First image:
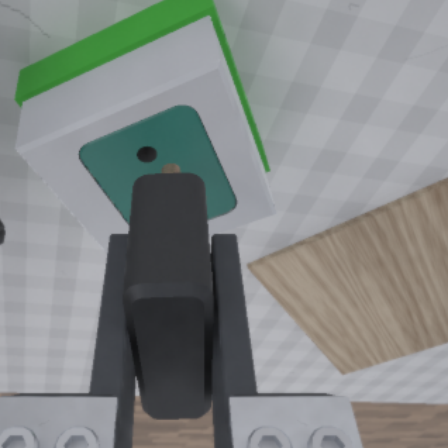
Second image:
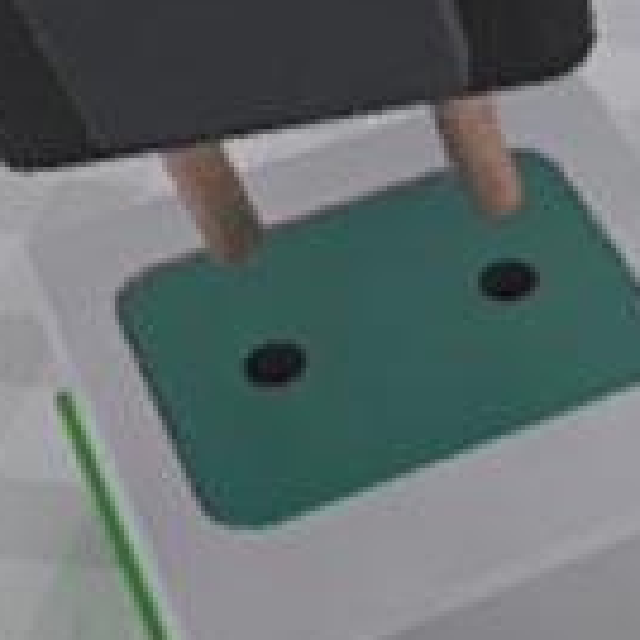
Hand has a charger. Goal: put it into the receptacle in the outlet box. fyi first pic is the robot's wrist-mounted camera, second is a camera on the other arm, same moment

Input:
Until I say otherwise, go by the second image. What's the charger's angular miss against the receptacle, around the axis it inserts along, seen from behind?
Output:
20.6 degrees clockwise
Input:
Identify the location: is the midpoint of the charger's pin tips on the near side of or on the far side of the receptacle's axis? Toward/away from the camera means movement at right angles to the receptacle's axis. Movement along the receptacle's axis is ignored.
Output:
Far side
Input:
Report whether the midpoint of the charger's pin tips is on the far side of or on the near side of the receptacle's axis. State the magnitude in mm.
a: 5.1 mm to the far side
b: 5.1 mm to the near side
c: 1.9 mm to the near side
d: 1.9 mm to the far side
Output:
d
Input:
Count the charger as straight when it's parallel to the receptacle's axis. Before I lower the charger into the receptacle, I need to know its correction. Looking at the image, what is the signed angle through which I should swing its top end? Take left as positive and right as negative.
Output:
-7.6°
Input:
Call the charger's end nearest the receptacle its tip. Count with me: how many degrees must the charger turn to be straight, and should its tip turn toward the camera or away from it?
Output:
3.2 degrees, toward the camera.
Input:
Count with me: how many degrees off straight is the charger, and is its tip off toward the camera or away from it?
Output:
3.2 degrees, away from the camera.
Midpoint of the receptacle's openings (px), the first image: [163, 181]
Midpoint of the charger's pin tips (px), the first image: [172, 204]
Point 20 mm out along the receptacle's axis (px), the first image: [169, 241]
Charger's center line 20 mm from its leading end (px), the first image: [172, 262]
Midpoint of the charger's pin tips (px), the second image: [366, 222]
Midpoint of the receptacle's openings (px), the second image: [393, 321]
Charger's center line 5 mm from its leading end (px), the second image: [346, 176]
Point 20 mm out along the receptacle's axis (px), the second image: [350, 119]
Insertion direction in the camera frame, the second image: [-0.01, 0.66, 0.75]
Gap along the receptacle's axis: 8.8 mm
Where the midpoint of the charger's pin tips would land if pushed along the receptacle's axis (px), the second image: [384, 305]
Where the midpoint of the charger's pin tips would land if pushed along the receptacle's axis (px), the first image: [170, 179]
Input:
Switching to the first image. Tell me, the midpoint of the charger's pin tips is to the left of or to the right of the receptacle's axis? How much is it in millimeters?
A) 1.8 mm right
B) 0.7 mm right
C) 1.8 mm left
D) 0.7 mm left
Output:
A
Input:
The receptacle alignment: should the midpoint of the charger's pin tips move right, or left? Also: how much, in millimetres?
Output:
1.8 mm left
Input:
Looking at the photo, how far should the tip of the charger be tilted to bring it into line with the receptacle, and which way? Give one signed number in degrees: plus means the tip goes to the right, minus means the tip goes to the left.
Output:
-4.0°
